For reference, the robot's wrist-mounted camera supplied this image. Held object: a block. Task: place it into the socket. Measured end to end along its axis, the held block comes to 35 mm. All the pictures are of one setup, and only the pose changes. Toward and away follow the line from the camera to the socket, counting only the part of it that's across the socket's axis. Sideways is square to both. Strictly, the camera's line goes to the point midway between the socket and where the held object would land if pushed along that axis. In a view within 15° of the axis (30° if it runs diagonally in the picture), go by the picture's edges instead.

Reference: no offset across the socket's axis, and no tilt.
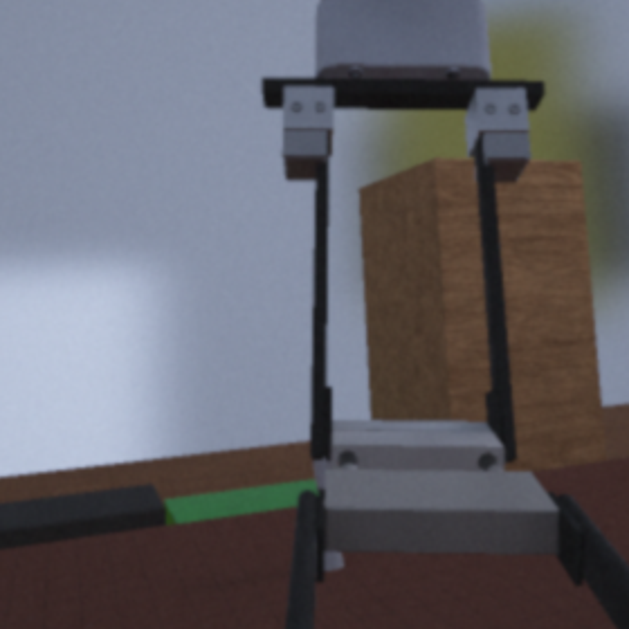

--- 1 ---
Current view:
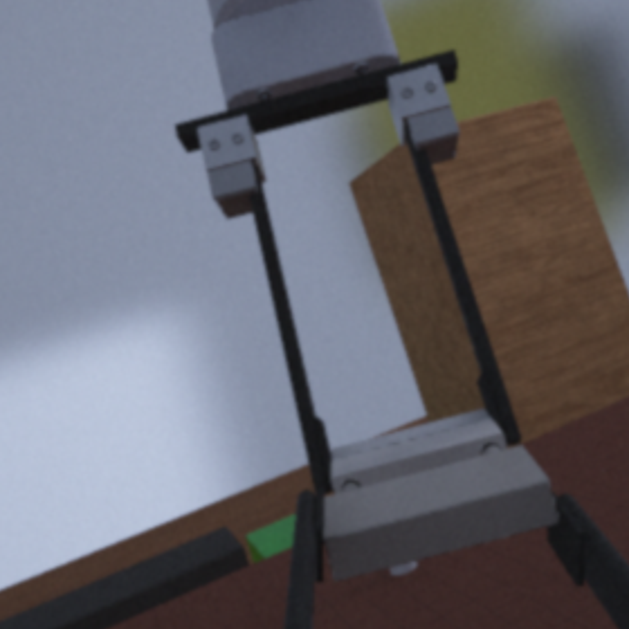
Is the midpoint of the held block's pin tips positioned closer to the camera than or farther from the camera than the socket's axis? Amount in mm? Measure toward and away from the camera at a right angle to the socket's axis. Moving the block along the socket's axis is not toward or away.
0.0 mm
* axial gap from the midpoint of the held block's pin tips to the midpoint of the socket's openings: 1.3 mm

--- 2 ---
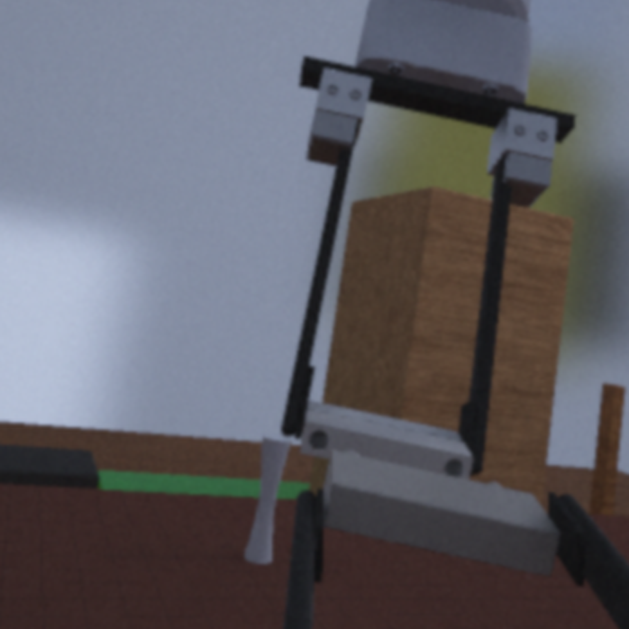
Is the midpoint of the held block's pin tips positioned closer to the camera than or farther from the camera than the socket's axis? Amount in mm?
farther, 4.8 mm
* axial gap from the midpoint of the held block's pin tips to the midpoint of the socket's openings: 9.5 mm

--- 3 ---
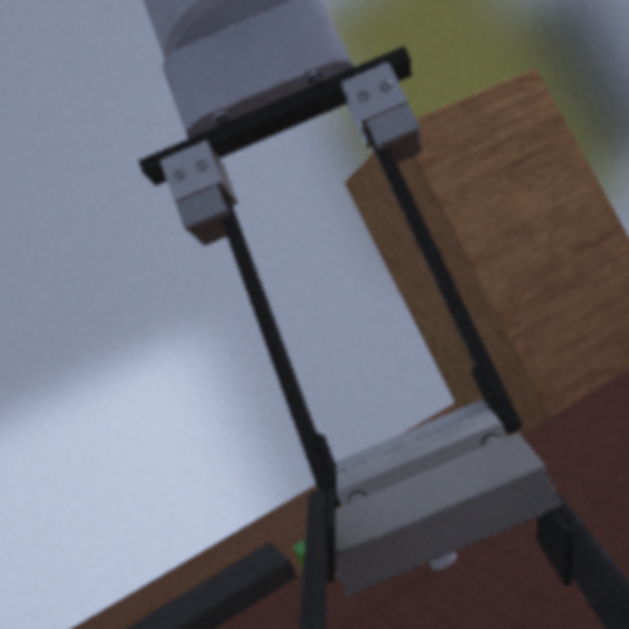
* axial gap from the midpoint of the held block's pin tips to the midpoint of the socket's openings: 0.2 mm

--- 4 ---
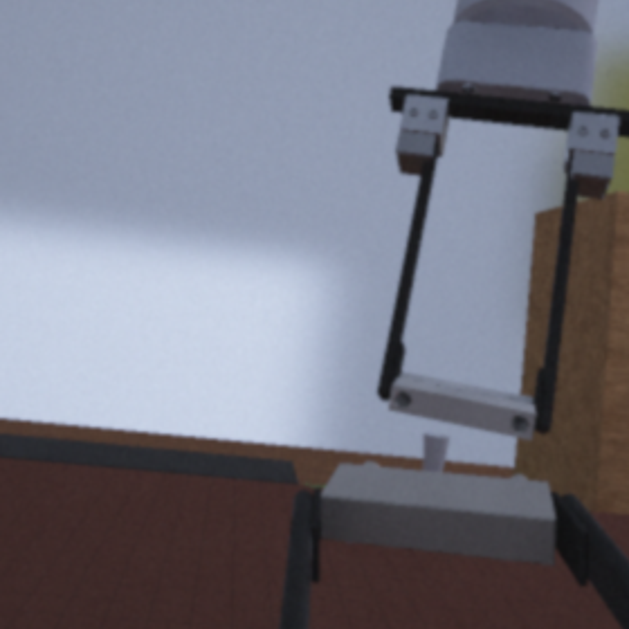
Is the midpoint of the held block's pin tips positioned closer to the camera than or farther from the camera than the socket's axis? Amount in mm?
farther, 4.3 mm
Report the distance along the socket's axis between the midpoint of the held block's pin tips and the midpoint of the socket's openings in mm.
Can't tell exactly from nearly end-on: probably 49 to 76 mm. A side view would settle it.

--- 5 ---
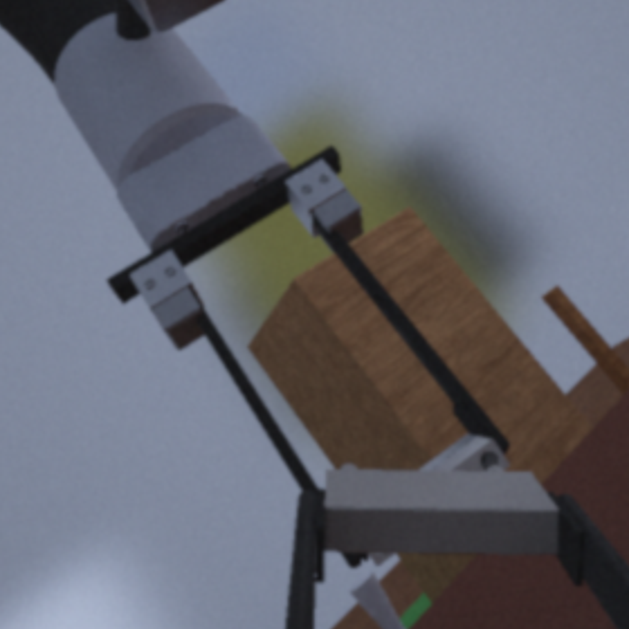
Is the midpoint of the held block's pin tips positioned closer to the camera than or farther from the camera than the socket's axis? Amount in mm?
closer, 11.7 mm
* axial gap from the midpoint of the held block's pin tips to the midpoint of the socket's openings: 15.2 mm

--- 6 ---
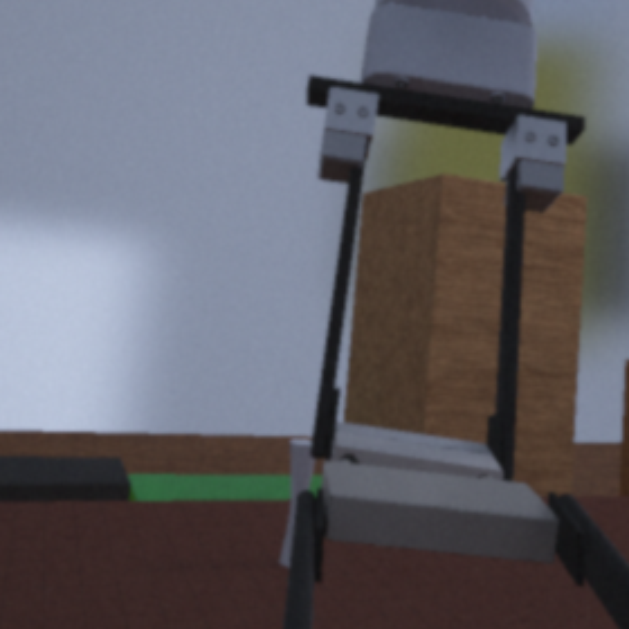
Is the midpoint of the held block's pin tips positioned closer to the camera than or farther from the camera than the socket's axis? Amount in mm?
closer, 3.9 mm
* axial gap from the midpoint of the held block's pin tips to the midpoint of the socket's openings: 10.7 mm

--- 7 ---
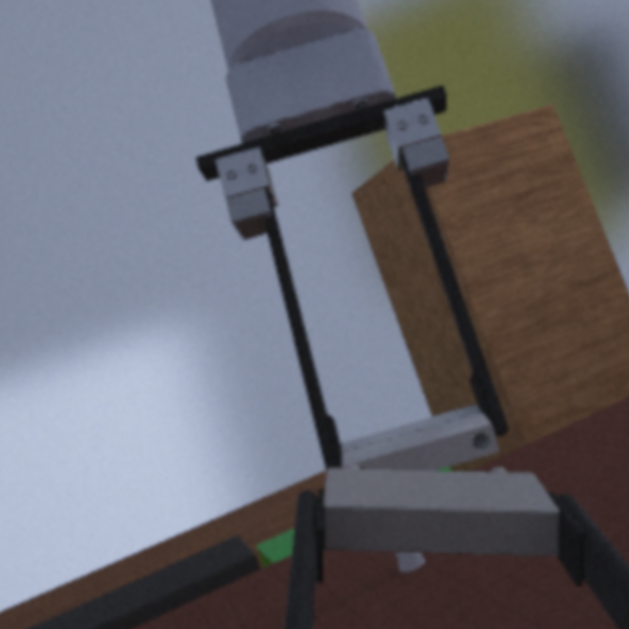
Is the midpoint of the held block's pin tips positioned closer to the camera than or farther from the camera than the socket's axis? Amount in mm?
closer, 7.0 mm
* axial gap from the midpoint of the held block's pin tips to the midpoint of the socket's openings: 30.0 mm
